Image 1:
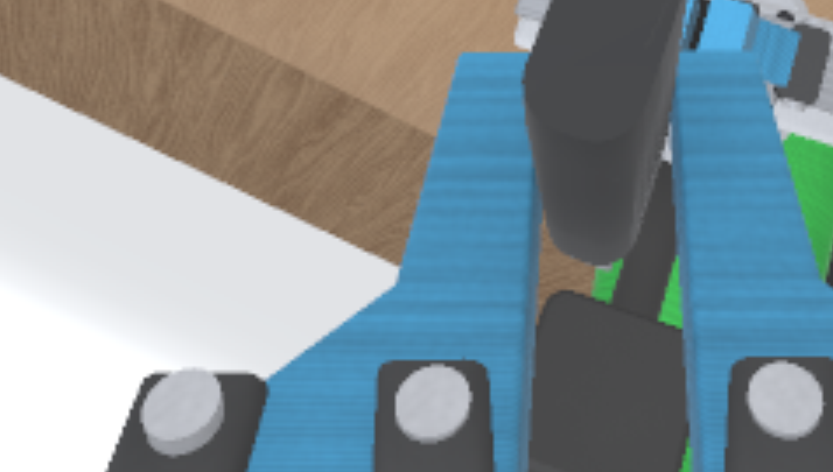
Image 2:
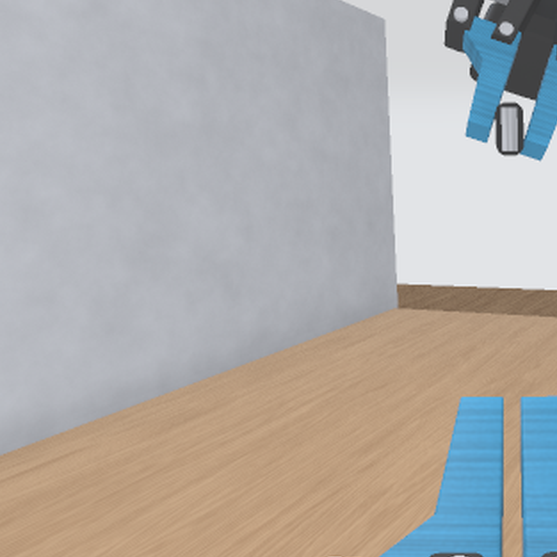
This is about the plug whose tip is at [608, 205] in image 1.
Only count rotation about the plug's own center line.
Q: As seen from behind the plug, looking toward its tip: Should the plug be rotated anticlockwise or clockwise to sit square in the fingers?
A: Anticlockwise

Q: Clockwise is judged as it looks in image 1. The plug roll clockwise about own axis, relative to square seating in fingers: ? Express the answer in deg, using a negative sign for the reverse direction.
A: +19

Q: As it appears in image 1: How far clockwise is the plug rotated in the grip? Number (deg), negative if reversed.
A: +19
